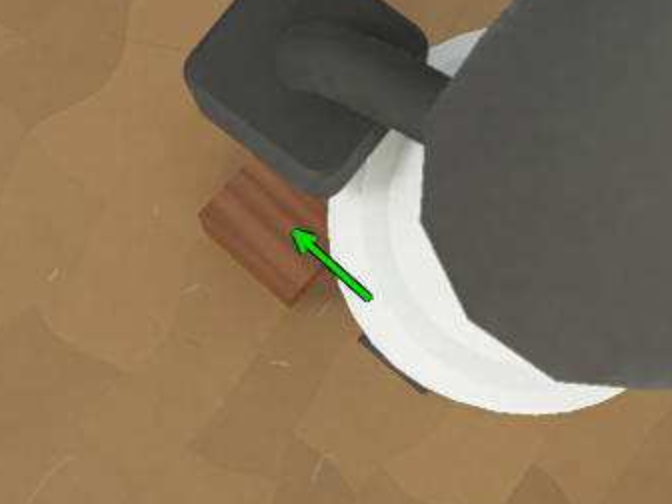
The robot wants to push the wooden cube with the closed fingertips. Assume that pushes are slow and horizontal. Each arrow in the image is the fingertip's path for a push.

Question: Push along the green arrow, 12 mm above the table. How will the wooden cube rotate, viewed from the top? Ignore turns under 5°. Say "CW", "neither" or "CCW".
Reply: neither
